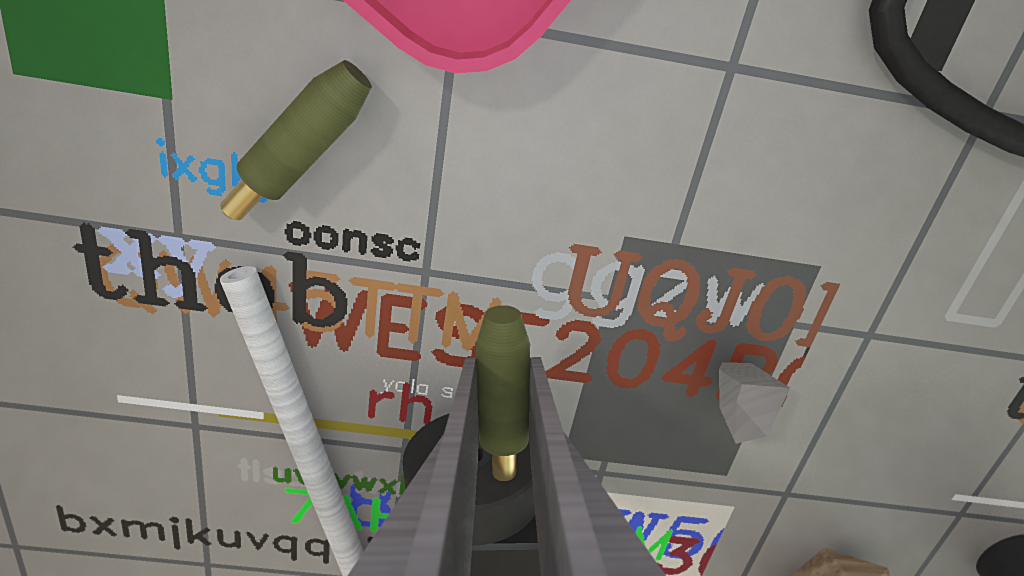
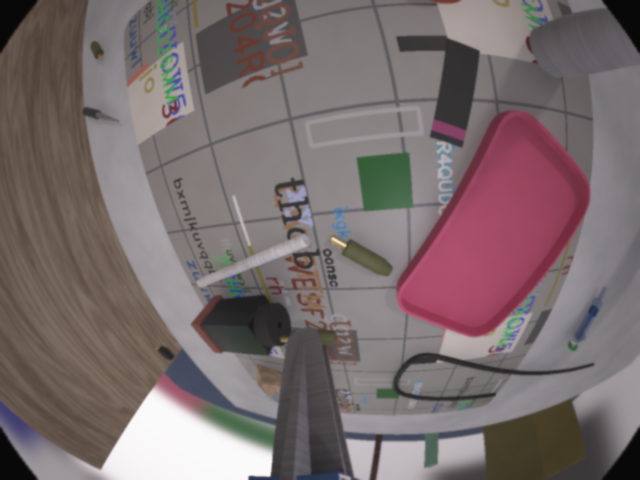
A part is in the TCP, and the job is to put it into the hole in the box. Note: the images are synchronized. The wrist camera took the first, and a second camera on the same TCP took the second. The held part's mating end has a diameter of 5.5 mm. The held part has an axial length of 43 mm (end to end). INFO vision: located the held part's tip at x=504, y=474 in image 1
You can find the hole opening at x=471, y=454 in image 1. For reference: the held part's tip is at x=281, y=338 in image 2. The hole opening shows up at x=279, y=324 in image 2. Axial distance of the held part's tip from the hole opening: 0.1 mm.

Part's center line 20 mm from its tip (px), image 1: x=503, y=406
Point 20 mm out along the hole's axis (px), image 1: x=468, y=387
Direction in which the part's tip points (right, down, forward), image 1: [0.00, 0.88, 0.47]
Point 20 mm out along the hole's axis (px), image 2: x=302, y=323
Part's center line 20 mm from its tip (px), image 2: x=304, y=337
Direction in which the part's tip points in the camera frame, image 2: [-0.91, 0.21, 0.35]
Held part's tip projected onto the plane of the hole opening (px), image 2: x=281, y=338
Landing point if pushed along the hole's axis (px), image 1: x=504, y=475
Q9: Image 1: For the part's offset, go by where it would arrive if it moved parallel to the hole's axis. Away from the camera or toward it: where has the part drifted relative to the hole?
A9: Toward it
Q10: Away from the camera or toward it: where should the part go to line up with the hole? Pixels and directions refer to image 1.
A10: Away from it
